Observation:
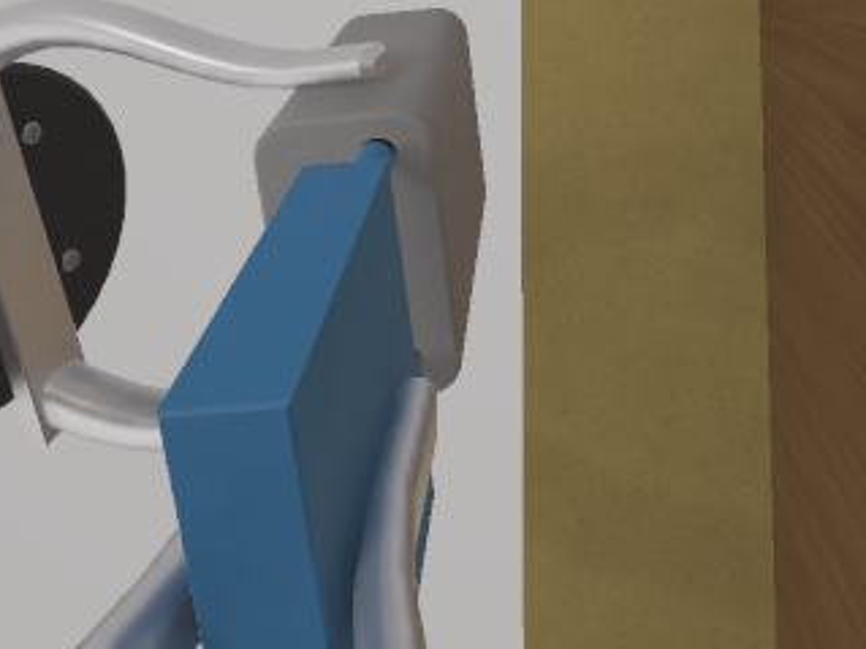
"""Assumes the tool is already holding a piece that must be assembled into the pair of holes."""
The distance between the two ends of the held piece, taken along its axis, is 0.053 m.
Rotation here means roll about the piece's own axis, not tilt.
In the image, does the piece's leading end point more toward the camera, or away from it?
Away

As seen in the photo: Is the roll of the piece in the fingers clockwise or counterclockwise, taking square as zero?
Counterclockwise

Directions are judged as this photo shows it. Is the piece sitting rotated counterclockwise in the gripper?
Yes

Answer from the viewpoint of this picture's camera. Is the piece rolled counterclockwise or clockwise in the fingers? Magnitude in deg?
5° counterclockwise

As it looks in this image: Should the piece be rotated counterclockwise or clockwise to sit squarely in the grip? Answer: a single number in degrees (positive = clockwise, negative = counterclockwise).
5
